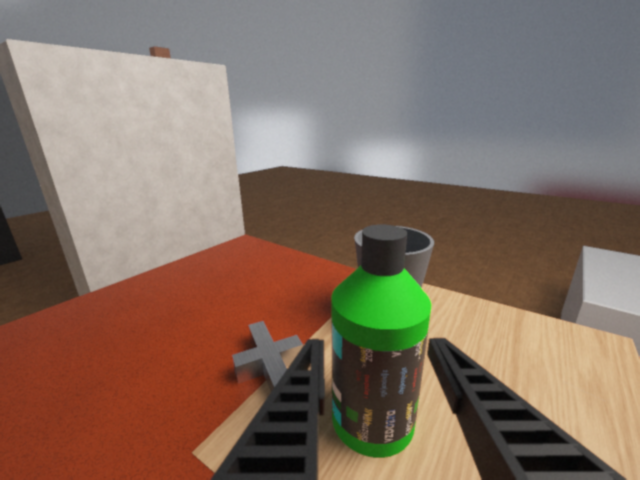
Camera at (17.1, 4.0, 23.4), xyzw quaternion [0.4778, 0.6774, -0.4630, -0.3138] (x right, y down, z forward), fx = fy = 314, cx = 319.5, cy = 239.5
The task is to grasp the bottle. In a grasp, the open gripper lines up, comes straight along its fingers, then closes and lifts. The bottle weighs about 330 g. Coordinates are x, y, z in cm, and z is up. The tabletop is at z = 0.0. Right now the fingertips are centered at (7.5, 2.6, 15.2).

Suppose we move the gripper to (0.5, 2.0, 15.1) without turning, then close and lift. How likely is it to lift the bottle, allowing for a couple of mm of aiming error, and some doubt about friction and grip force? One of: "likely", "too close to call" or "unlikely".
unlikely

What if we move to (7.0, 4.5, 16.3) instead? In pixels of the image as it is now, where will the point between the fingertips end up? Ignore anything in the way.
(433, 324)

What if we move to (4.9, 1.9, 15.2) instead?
(371, 306)

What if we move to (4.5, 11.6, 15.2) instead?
(635, 348)

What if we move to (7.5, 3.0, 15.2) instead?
(386, 348)

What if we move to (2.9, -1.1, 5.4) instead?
(326, 407)

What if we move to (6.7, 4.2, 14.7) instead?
(420, 353)

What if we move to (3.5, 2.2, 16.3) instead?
(384, 271)

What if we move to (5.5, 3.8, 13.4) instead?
(409, 355)
